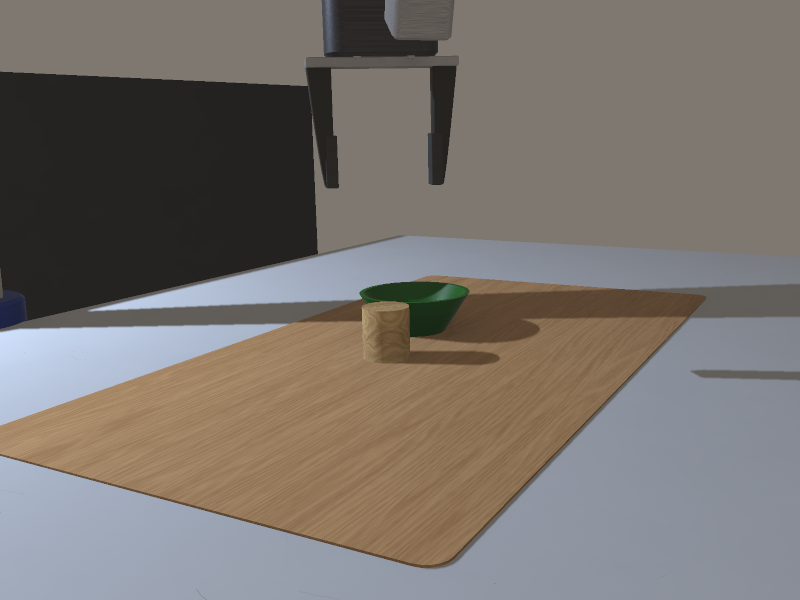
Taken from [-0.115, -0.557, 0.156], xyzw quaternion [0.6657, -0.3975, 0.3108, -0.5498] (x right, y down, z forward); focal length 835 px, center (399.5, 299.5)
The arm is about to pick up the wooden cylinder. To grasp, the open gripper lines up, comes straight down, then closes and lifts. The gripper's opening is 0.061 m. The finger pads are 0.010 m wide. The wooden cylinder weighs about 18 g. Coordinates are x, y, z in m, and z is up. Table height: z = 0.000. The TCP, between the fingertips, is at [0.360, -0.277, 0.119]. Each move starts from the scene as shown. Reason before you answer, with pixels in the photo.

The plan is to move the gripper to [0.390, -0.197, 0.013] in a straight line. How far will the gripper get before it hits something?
Path of the gripper's tip: [384, 186] to [317, 322]
Height above the table: 0.119 m to 0.013 m
After 0.114 m, a finger hits the bowl at [379, 301].
Answer: About 0.114 m

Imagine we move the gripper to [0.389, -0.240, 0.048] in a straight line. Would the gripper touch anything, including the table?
Path of the gripper's tip: [384, 186] to [363, 281]
Height above the table: 0.119 m to 0.048 m
Nothing is in the way.
Answer: No

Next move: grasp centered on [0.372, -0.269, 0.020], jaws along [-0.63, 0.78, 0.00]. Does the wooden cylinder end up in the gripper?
Open fingertips: [343, 330] and [429, 324]
Their height above the table: 0.020 m
Way in: clear.
The fingers overlap it by 0.016 m from their tips.
Width at the pads: 0.032 m
Once gripped, the pads press on it head-on.
Weight: about 18 g
Center of mass: [386, 331], 0.004 m horizontally from the middle of where it's gripped
The pads can hold that.
Answer: Yes.

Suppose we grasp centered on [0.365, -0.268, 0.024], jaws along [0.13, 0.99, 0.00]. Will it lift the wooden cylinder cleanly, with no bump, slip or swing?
Open fingertips: [347, 318] and [416, 328]
Their height above the table: 0.024 m
Way in: clear.
The fingers overlap it by 0.012 m from their tips.
Width at the pads: 0.032 m
Once gripped, the pads press on it head-on.
Weight: about 18 g
Center of mass: [386, 331], 0.004 m horizontally from the middle of where it's gripped
The pads can hold that.
Answer: Yes

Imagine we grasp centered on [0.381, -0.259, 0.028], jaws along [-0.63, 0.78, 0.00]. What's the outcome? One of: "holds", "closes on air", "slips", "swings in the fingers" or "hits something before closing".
Open fingertips: [338, 315] and [423, 310]
Their height above the table: 0.028 m
Way in: clear.
The fingers overlap it by 0.008 m from their tips.
They meet a corner or a slope.
That's too steep for friction to hold.
Answer: slips

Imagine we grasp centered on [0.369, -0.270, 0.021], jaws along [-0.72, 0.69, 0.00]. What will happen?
Open fingertips: [342, 330] and [427, 322]
Their height above the table: 0.021 m
Way in: clear.
The fingers overlap it by 0.015 m from their tips.
Width at the pads: 0.032 m
Once gripped, the pads press on it head-on.
Weight: about 18 g
Center of mass: [386, 331], 0.001 m horizontally from the middle of where it's gripped
The pads can hold that.
Answer: It's held firmly, and lifts cleanly.

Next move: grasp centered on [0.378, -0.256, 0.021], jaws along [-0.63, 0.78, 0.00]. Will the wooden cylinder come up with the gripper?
Open fingertips: [332, 325] and [417, 320]
Their height above the table: 0.021 m
Way in: clear.
The fingers overlap it by 0.015 m from their tips.
They only catch its edge, so the first finger pushes it aside.
Answer: No

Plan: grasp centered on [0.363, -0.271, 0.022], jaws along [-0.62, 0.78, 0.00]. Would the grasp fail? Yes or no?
Open fingertips: [339, 330] and [427, 325]
Their height above the table: 0.022 m
Way in: clear.
The fingers overlap it by 0.014 m from their tips.
Width at the pads: 0.031 m
Once gripped, the pads press on it head-on.
Weight: about 18 g
Center of mass: [386, 331], 0.005 m horizontally from the middle of where it's gripped
The pads can hold that.
Answer: No
